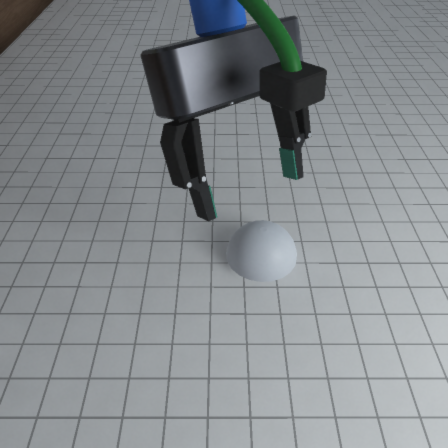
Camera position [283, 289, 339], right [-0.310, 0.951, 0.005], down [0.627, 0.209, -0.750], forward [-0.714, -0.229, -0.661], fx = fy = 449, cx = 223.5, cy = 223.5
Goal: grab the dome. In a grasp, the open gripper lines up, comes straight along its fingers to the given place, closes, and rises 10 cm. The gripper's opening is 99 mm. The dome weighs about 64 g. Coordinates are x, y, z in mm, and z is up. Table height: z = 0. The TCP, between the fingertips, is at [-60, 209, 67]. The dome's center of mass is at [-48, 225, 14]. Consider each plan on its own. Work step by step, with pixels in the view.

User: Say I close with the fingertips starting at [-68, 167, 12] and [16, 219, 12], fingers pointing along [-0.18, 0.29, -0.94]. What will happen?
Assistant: Open fingertips: [215, 223] and [238, 290]
Their height above the table: 12 mm
Way in: clear.
The fingers overlap it by 5 mm from their tips.
They meet a corner or a slope.
That's too steep for friction to hold.
Answer: It slips out as the fingers close.

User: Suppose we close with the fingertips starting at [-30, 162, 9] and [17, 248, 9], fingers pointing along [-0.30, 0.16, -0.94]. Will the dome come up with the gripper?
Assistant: Open fingertips: [199, 247] and [268, 302]
Their height above the table: 9 mm
Way in: clear.
Between the pads: nothing. They close 2 mm to the side of it.
Answer: No
